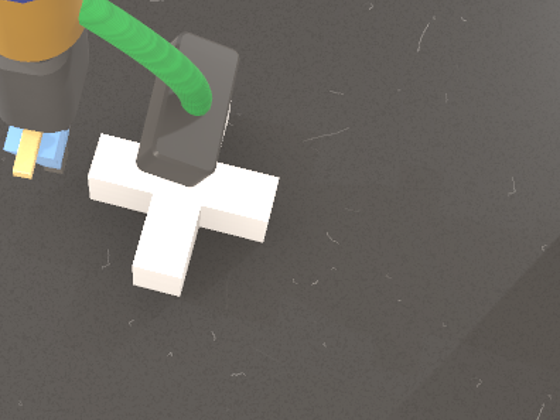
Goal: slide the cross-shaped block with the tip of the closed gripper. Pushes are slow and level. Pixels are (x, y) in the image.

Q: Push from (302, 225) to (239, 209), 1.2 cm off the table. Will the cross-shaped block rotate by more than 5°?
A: No.
